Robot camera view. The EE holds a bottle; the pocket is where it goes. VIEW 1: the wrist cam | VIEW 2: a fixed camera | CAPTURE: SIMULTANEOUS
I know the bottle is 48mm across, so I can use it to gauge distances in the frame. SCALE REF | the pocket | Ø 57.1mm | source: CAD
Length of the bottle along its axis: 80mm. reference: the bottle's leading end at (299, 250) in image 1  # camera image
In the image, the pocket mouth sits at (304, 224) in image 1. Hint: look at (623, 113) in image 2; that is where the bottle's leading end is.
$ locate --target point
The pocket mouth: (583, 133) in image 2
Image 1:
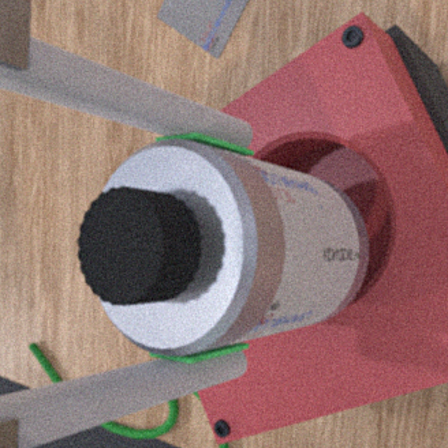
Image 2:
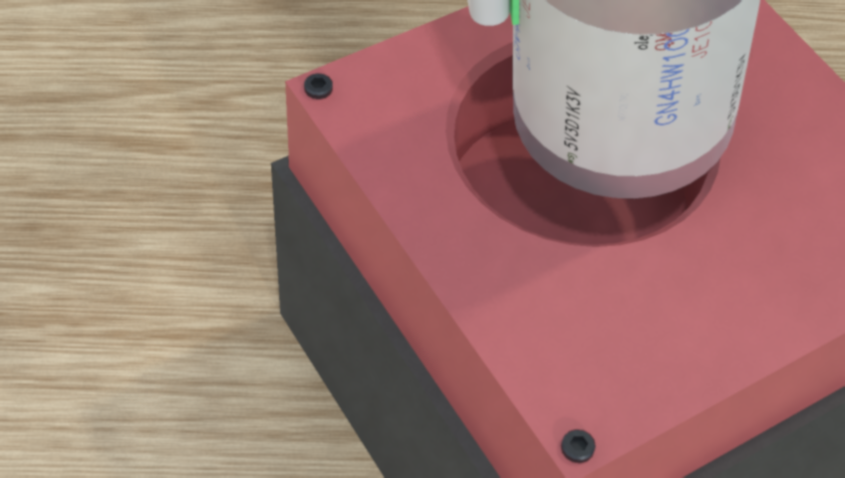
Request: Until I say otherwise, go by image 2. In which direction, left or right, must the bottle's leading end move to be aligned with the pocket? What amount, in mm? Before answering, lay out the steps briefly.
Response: Leading end at (623, 113), pocket at (583, 133)
Gap along the axis ≈ 5.4 mm
Pushed straight in, it lands at (619, 128)
Its miss has a component of 34.3 px right
Scale that way ≈ 4.54 px/mm
Offset = 34.3 / 4.54 = 7.6 mm
=> 7.6 mm left
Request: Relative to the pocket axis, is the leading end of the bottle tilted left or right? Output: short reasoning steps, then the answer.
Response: Leading end at (623, 113)
30 mm back along its center line: (632, 22)
If it were straight, that would be at (646, 17)
The difference has a component of 12.5 px left
At about 4.97 px/mm, that's 12.5 / 4.97 = 2.5 mm
Its tail end leans asin(2.5 / 30) = 5° that way, so its leading end points right
=> right
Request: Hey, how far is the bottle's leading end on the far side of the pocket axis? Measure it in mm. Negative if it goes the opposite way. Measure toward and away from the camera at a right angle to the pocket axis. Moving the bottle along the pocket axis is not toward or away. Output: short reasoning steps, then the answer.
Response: Image 2: leading end at (623, 113), pocket at (583, 133)
Image 1: leading end at (299, 250), pocket at (304, 224)
Let g be the gap along the axis, d the offset away from image 2's camera, and s the offset to the right in image 2
s ≈ 7.6 mm
In image 2 it looks 6.1 mm out along the axis: 0.64 g + 0.77 d - 0.01 s = 6.1
In image 1 it looks 2.4 mm out along the axis: 0.42 g - 0.82 d + 0.4 s = 2.4
Solving: g = 5.4 mm, d = 3.5 mm
=> 3.5
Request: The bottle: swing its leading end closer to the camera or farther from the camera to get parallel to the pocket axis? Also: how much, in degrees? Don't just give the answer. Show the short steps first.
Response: If it were straight, the bottle would be seen about 41° from end-on
It's seen about 38° from end-on
Its tail end leans 41 - 38 = 3° closer to the camera, so its leading end points farther from the camera
=> 3 degrees closer
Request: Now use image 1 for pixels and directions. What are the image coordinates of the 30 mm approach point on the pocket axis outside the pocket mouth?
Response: (259, 229)
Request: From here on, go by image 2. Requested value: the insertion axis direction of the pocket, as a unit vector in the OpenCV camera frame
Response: [-0.04, 0.58, 0.81]
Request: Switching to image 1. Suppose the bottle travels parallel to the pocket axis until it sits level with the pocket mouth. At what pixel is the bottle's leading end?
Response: (306, 249)
